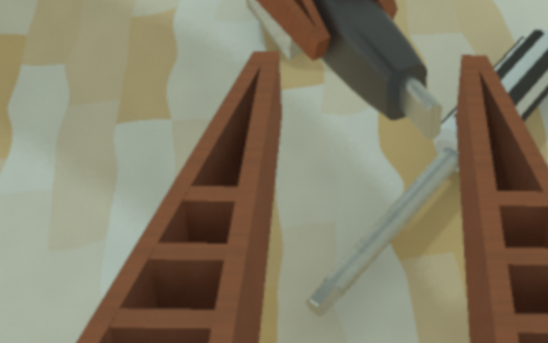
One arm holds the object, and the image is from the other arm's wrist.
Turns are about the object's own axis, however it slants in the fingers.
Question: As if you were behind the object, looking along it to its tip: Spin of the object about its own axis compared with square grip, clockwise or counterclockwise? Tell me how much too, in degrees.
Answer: 7° counterclockwise
